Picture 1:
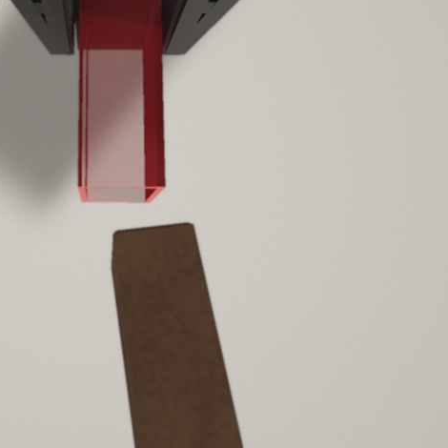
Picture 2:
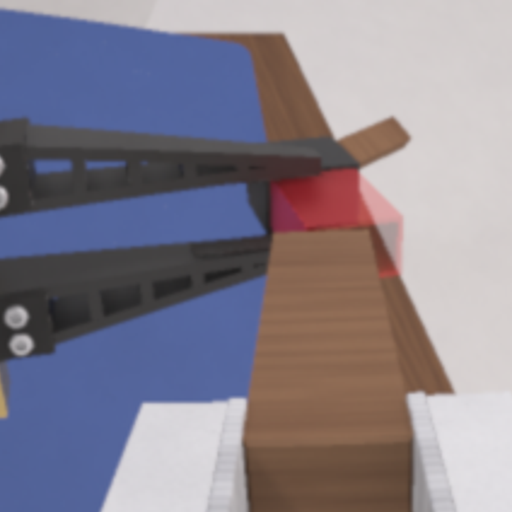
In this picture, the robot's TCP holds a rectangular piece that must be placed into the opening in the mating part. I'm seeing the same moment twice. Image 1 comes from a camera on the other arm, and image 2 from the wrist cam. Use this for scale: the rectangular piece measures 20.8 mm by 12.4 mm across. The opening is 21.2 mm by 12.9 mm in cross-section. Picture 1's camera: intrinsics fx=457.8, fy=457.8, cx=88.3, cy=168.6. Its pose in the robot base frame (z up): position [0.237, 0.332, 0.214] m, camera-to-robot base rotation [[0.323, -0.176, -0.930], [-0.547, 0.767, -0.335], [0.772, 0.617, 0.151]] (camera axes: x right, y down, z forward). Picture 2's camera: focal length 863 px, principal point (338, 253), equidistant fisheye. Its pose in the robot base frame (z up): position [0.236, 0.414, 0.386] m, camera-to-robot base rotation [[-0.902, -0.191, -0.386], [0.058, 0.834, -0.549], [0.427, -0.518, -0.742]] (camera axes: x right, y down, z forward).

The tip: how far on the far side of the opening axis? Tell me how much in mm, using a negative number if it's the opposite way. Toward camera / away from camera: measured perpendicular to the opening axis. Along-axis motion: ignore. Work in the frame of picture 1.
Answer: -10.7
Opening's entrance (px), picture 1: (118, 195)
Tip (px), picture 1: (146, 244)
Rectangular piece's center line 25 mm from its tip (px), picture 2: (323, 296)
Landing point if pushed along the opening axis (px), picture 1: (145, 187)
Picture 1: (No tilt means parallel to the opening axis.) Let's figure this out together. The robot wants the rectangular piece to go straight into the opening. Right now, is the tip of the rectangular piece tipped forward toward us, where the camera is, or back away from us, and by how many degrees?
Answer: Back away from us, 15 degrees.
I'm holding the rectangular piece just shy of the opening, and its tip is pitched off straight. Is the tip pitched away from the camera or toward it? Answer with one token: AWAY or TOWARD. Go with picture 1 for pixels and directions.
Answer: AWAY
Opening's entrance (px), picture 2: (355, 251)
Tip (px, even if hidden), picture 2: (322, 257)
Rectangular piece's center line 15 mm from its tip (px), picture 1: (162, 336)
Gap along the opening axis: 9.9 mm
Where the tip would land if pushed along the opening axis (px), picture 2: (310, 240)
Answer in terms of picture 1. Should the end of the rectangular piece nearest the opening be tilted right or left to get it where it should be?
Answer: right
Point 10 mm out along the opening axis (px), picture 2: (369, 268)
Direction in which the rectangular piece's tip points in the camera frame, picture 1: [-0.11, -0.89, 0.44]
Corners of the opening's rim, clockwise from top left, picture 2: (312, 232), (398, 221), (397, 270), (313, 282)
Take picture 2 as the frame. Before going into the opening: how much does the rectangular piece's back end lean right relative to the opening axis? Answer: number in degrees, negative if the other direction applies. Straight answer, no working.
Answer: -15
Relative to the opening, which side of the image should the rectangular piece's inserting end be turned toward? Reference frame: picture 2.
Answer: Left
